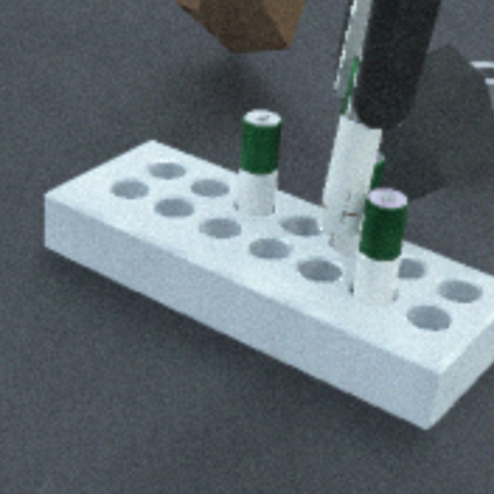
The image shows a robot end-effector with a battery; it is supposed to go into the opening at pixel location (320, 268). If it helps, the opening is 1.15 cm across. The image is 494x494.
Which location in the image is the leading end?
[337, 229]
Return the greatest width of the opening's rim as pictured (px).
44 px
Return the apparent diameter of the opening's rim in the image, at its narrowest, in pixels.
23 px
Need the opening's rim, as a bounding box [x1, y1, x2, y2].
[298, 257, 342, 280]
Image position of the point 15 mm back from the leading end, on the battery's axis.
[350, 173]
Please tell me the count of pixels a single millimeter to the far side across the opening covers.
2.0
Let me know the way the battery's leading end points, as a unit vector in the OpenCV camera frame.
[-0.19, 0.90, 0.40]
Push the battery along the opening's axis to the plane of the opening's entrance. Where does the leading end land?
[331, 280]
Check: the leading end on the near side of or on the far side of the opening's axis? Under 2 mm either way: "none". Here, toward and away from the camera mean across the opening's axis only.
Near side
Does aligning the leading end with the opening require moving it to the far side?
Yes
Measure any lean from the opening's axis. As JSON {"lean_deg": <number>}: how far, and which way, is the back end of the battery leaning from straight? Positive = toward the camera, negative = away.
{"lean_deg": -8.9}
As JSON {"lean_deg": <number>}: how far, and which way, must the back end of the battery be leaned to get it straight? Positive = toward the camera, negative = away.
{"lean_deg": 8.9}
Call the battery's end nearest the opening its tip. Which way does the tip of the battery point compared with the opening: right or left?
Left
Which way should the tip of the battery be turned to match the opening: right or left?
Right
